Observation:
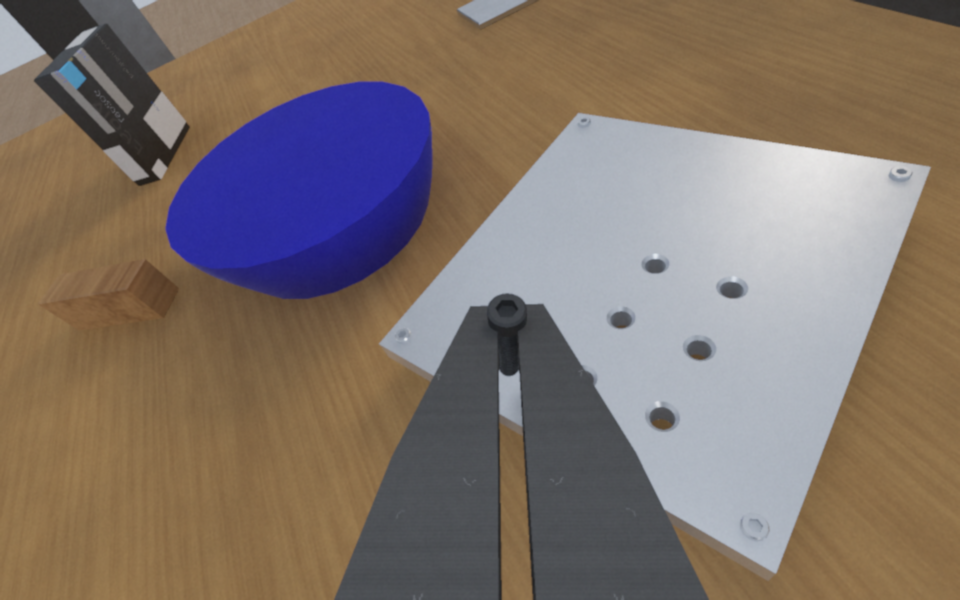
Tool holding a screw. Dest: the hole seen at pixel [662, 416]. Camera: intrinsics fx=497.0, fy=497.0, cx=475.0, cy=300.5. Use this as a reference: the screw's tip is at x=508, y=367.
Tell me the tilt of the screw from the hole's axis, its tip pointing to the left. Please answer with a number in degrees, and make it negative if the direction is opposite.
11
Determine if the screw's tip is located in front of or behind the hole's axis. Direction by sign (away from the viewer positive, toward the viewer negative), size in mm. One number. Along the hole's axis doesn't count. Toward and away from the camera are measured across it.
14
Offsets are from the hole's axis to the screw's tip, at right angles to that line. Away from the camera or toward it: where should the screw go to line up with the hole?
Toward it
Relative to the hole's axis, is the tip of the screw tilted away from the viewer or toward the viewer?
away
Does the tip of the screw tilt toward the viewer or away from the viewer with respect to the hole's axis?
away
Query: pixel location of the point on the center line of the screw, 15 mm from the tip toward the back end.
x=507, y=337
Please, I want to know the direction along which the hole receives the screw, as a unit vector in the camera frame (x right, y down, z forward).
[0.26, 0.60, 0.75]
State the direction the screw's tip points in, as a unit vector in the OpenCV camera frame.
[0.07, 0.54, 0.84]
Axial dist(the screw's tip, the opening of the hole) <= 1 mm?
no
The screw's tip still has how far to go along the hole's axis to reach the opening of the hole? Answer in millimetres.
9 mm
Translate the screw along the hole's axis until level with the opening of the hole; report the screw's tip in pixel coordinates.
x=516, y=384
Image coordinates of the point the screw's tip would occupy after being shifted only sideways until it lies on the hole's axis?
x=663, y=398
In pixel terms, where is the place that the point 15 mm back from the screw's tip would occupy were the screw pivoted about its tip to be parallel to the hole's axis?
x=494, y=332
